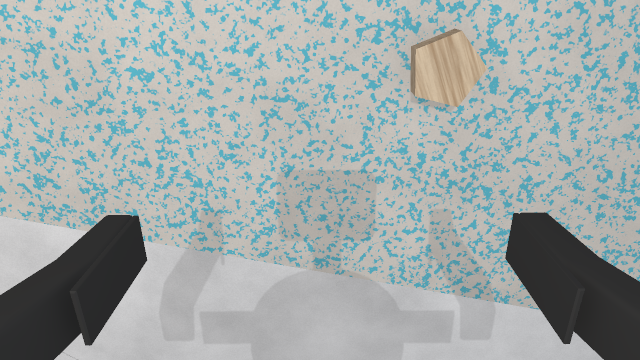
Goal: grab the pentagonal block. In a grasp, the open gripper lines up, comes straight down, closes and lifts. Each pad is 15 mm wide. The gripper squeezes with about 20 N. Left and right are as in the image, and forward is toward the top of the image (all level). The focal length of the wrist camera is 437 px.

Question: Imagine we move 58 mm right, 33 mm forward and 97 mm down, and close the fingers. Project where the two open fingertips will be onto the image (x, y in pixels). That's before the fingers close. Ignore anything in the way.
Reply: (333, 71) and (564, 68)

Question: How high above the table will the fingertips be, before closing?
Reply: 7 mm

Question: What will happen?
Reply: It's held firmly, and lifts cleanly.
